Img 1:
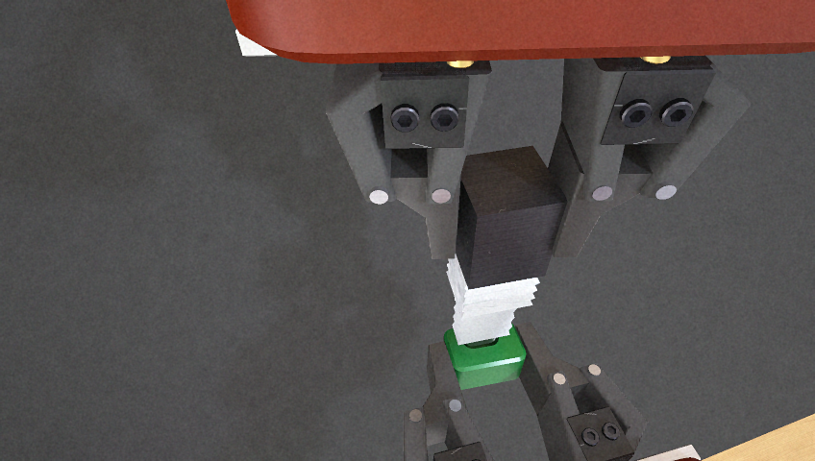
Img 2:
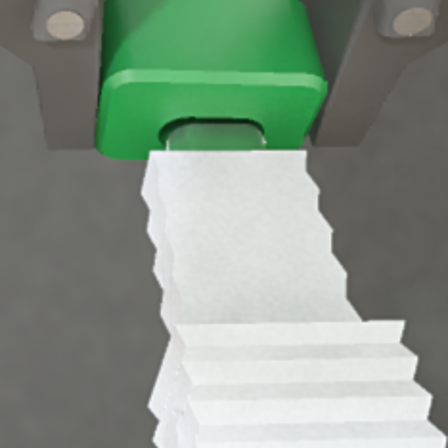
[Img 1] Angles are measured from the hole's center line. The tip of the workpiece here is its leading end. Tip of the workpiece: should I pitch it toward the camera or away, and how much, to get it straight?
Toward, 4°
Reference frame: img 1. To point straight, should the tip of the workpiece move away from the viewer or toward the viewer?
toward
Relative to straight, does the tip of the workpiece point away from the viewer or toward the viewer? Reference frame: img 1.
away
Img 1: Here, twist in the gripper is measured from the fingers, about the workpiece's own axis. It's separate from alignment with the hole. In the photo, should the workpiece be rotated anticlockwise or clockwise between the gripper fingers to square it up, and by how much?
It should be rotated 11° clockwise between the fingers.
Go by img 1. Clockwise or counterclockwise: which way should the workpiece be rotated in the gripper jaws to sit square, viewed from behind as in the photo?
Clockwise
